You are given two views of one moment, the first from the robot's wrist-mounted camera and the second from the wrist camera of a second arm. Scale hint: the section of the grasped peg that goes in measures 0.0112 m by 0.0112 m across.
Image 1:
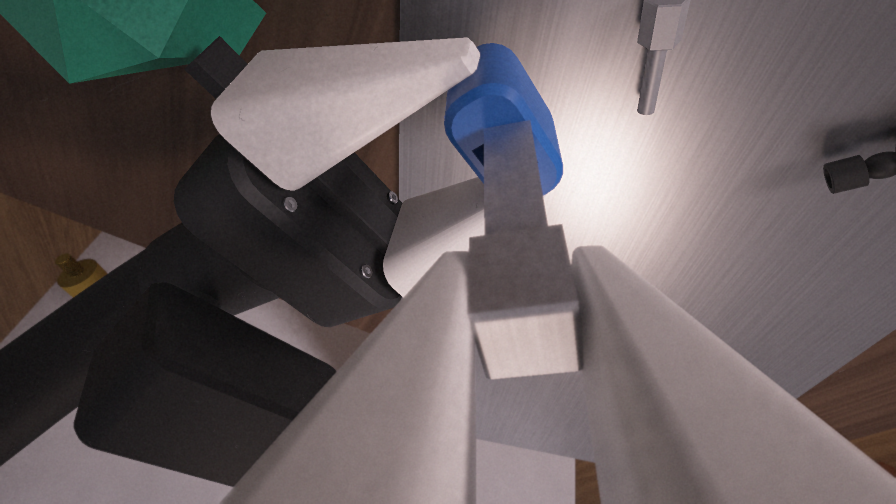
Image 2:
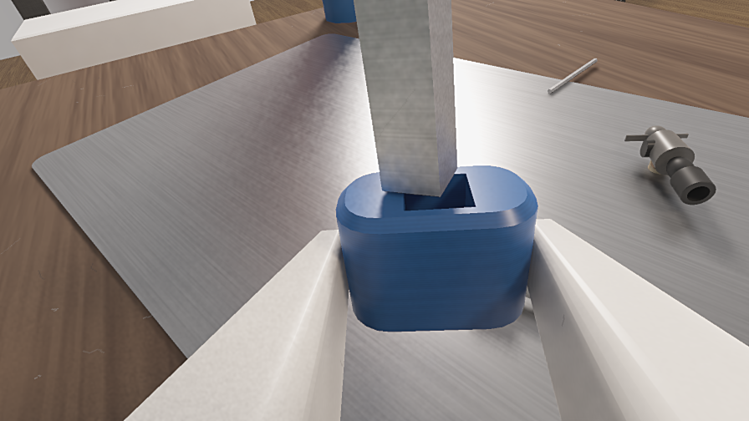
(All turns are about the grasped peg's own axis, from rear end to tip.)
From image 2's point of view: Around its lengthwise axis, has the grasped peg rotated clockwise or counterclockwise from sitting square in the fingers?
Counterclockwise
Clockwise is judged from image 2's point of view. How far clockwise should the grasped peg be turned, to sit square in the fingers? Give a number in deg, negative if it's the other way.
+7
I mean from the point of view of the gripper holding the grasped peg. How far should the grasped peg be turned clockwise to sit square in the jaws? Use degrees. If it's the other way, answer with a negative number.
+7
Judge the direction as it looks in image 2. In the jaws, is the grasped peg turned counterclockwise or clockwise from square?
Counterclockwise
